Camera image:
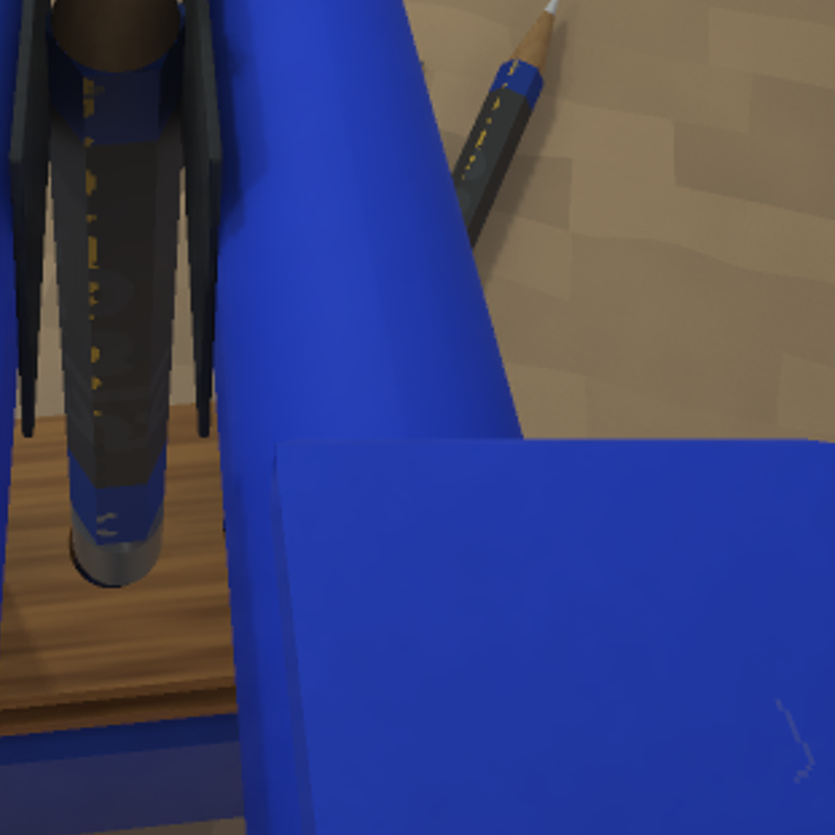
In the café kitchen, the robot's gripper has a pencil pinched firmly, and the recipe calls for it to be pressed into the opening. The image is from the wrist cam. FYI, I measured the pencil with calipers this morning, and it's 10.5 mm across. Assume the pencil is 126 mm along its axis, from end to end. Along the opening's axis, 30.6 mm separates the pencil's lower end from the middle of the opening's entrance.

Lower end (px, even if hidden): [117, 540]
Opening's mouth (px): [111, 542]
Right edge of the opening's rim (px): [153, 542]
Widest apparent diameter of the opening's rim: 91 px
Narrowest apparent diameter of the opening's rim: 84 px
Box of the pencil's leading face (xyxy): [81, 503, 153, 579]
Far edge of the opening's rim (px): [110, 497]
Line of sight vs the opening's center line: 17°
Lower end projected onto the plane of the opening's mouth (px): [117, 616]
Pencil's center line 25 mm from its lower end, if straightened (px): [118, 462]
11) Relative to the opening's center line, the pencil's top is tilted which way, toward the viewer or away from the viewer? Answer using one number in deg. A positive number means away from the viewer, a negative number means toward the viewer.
2
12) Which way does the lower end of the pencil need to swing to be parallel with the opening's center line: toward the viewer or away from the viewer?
Away
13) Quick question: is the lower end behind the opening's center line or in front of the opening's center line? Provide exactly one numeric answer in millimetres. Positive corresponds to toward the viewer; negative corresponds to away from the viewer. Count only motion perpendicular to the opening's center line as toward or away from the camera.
9.2
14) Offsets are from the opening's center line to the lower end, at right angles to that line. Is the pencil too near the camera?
Yes
